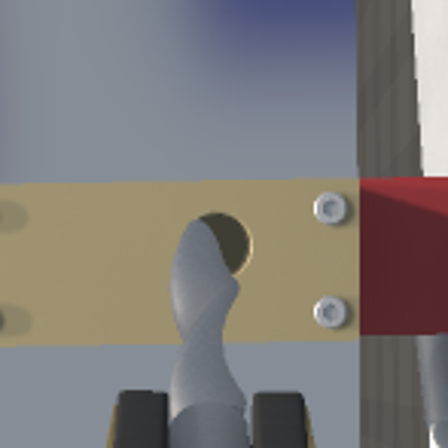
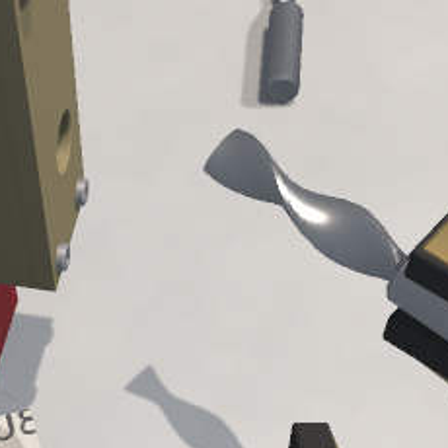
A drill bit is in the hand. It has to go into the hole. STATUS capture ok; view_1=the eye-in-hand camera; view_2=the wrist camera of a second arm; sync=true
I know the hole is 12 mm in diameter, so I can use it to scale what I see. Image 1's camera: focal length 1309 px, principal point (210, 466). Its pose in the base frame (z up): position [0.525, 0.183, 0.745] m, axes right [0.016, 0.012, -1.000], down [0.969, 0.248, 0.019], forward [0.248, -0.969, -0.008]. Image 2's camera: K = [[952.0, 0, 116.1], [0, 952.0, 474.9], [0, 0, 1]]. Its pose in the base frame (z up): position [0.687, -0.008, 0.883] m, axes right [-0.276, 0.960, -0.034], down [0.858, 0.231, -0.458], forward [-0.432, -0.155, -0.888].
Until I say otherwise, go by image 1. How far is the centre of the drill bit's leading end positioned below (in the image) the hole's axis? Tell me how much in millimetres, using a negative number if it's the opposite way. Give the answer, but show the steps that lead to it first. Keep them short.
Leading end at (203, 247), hole at (218, 246)
Gap along the axis ≈ 32.5 mm
Pushed straight in, it lands at (202, 245)
Its miss has a component of 0.4 px up in the image
Scale that way ≈ 5.41 px/mm
Offset = 0.4 / 5.41 = 0.1 mm
Answer: -0.1
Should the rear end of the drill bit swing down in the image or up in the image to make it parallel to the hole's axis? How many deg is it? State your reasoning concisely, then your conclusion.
Leading end at (203, 247)
30 mm back along its center line: (206, 362)
If it were straight, that would be at (205, 249)
The difference has a component of 115.6 px down in the image
At about 7.02 px/mm, that's 115.6 / 7.02 = 16.5 mm
Its rear end leans asin(16.5 / 30) = 33° that way, so its leading end points up in the image
Answer: 33° up
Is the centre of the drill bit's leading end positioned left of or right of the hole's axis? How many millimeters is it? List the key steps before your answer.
Leading end at (203, 247), hole at (218, 246)
Gap along the axis ≈ 32.5 mm
Pushed straight in, it lands at (202, 245)
Its miss has a component of 15.9 px left
Scale that way ≈ 5.34 px/mm
Offset = 15.9 / 5.34 = 3.0 mm
Answer: 3.0 mm left
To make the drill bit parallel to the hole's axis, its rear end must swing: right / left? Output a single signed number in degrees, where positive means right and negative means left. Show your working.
Leading end at (203, 247)
30 mm back along its center line: (206, 362)
If it were straight, that would be at (205, 249)
The difference has a component of 2.0 px right
At about 6.98 px/mm, that's 2.0 / 6.98 = 0.3 mm
Its rear end leans asin(0.3 / 30) = 1° that way, so its leading end points left
Answer: -1
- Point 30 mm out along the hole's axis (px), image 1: (221, 247)
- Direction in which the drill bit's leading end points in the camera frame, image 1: [-0.02, -0.69, 0.73]
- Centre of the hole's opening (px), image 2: (64, 142)
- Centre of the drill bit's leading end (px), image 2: (221, 150)
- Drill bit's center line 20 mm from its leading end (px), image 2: (299, 202)
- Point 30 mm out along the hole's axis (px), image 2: (208, 160)
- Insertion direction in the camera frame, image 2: [-0.98, -0.16, 0.12]
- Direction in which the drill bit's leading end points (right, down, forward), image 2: [-0.71, -0.62, 0.34]
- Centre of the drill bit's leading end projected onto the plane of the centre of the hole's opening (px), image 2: (63, 130)
